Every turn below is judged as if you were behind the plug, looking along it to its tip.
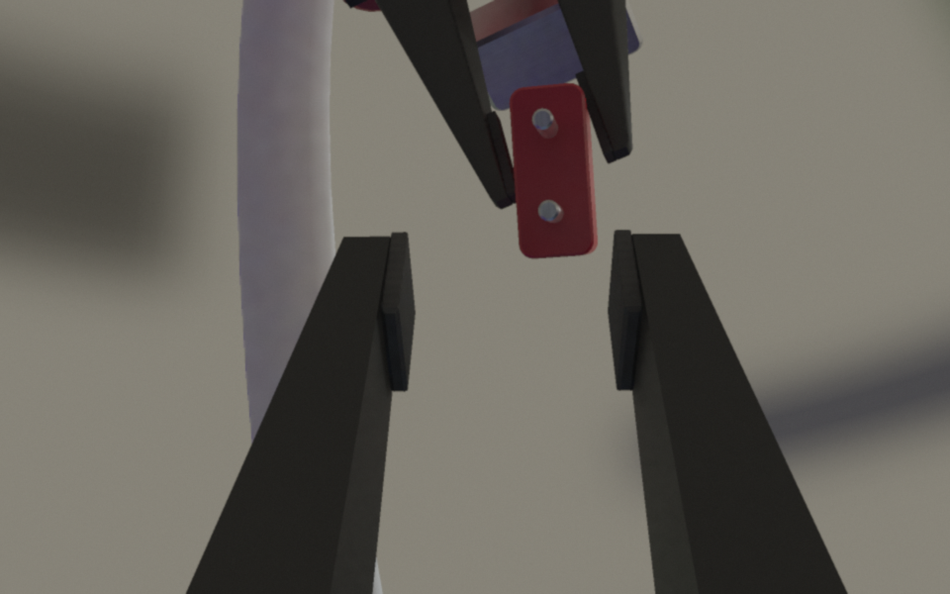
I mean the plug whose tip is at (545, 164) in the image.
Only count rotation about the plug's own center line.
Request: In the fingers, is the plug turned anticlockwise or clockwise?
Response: anticlockwise
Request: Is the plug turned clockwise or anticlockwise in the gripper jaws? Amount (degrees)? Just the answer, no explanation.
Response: 18° anticlockwise
